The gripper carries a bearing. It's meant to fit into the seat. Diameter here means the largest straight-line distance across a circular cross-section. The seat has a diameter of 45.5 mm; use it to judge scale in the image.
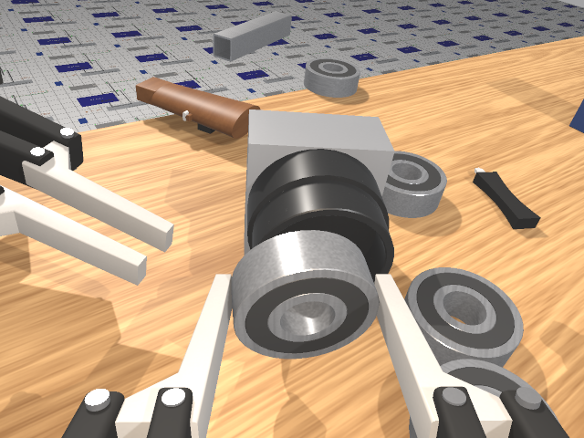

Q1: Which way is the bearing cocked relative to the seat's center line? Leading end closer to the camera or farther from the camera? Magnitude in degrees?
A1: 3 degrees closer
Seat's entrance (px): (323, 264)
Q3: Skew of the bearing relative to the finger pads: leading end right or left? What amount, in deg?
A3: 8 degrees left
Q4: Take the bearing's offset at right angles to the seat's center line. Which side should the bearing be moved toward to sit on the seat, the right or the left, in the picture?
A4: right
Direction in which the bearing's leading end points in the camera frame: [-0.15, -0.66, 0.73]
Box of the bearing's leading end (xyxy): [231, 230, 365, 320]
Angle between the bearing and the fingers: 22 degrees
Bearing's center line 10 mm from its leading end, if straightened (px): (302, 303)
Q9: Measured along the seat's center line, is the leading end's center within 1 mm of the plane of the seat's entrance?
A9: No
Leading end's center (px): (299, 279)
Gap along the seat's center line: 13.9 mm
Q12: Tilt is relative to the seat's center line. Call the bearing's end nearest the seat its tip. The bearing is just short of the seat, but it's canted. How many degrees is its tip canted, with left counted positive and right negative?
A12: +4°
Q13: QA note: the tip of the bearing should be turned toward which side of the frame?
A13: Right
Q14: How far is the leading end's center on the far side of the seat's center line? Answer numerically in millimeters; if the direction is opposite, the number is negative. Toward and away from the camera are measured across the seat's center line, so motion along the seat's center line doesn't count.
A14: -8.8
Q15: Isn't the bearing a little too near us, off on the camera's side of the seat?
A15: Yes
